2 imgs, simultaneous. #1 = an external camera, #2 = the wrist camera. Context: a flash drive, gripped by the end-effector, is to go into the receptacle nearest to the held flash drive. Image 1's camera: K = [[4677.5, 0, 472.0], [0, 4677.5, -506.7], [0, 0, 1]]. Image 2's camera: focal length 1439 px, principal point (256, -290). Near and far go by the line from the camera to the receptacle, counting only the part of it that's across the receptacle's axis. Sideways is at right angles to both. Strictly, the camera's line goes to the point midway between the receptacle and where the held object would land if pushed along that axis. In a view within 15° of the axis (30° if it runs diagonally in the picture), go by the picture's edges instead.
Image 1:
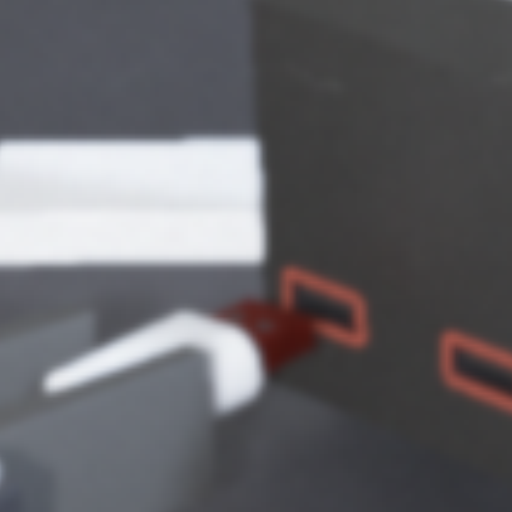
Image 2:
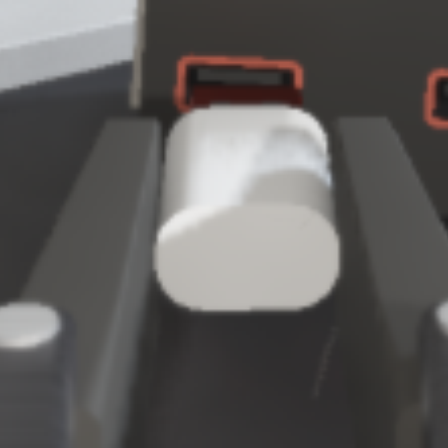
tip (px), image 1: (283, 322)
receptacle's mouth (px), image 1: (323, 306)
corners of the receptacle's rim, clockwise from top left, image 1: (288, 274), (358, 302), (359, 339), (289, 311)
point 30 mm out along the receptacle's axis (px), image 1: (155, 389)
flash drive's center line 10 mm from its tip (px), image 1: (227, 349)
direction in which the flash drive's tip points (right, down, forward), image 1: [0.68, -0.23, 0.70]
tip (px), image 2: (246, 105)
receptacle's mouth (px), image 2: (239, 87)
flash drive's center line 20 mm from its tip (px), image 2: (246, 186)
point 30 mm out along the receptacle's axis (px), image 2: (238, 206)
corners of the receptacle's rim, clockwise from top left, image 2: (185, 62), (295, 68), (292, 111), (182, 105)
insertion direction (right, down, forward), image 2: [-0.01, -0.12, 0.99]
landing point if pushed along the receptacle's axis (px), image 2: (245, 78)
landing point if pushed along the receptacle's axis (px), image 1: (327, 300)

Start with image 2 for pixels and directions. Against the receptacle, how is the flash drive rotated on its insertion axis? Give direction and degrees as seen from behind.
Anticlockwise 4°

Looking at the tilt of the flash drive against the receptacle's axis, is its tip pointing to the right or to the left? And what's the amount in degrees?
0 deg

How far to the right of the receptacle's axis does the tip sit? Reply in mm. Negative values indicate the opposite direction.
+0.8

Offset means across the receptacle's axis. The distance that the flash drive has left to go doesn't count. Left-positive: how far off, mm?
-0.8 mm
